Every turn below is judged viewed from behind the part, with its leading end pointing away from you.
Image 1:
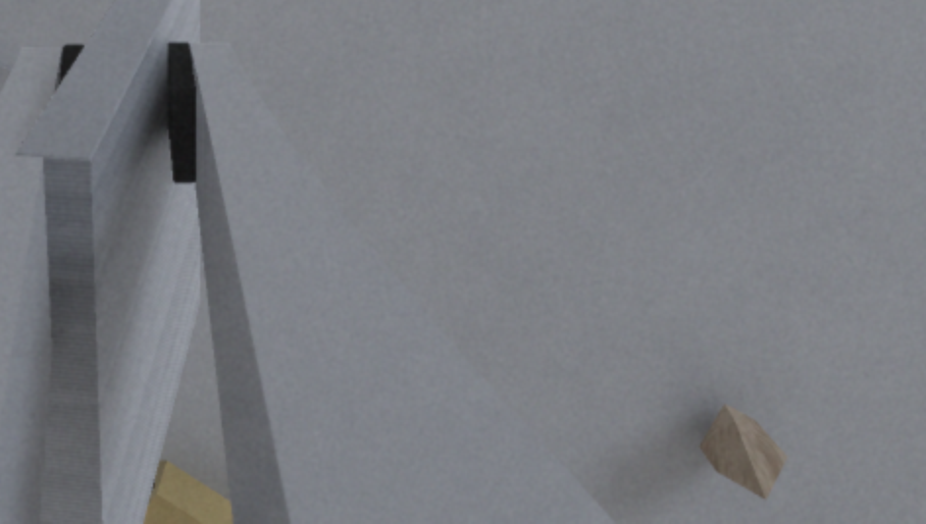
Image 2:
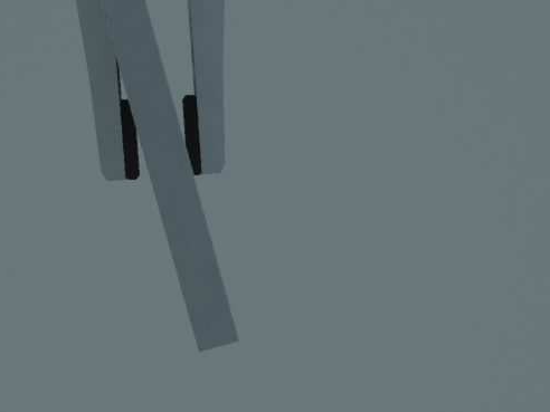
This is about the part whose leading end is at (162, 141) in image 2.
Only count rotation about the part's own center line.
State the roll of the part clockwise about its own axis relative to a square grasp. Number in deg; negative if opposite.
11
